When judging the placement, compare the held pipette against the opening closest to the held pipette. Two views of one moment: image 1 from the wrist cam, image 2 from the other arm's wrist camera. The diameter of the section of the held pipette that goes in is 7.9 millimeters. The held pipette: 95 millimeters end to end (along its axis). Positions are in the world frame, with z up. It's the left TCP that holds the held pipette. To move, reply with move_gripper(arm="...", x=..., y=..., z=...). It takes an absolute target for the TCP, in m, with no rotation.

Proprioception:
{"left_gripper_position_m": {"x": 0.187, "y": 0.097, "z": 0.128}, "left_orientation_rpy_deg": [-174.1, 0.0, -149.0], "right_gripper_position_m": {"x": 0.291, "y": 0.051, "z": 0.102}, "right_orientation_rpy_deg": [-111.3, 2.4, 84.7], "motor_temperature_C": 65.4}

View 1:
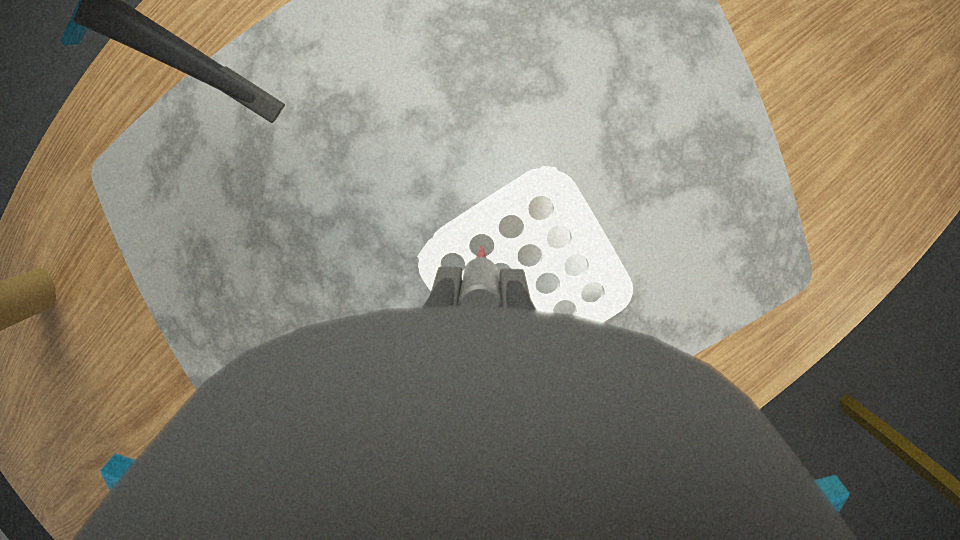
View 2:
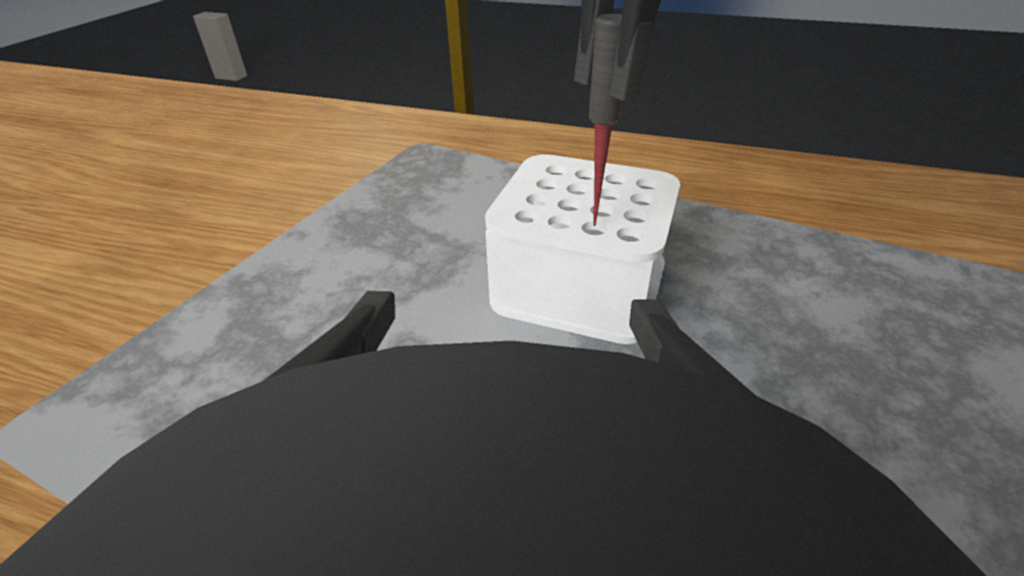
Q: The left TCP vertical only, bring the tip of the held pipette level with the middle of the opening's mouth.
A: move_gripper(arm="left", x=0.187, y=0.097, z=0.126)
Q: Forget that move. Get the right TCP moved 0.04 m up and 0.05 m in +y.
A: move_gripper(arm="right", x=0.291, y=0.101, z=0.142)
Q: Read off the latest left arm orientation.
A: [-174.1, 0.0, -149.0]
